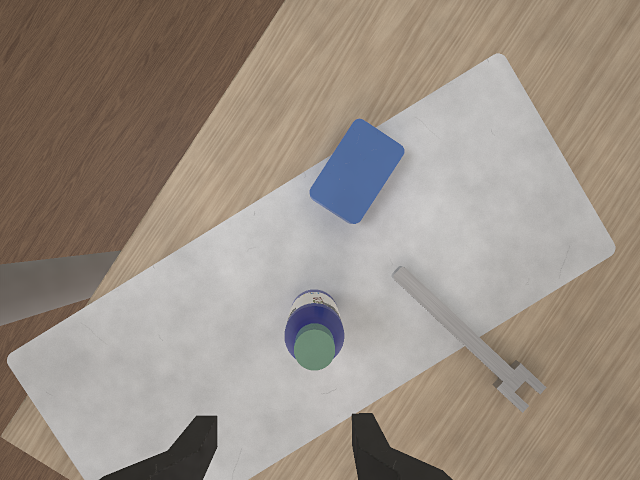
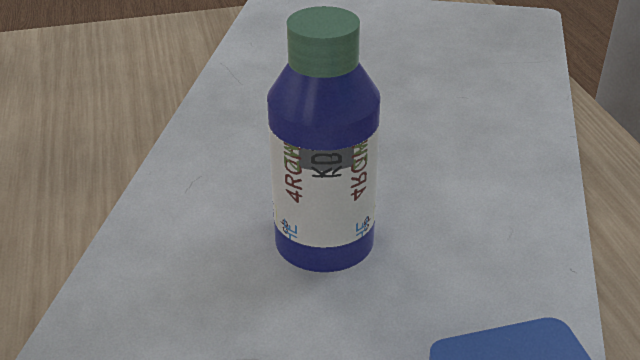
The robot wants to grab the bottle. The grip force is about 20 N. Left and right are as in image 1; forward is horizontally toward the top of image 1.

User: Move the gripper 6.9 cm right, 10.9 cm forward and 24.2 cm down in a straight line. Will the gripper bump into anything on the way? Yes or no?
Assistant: Yes
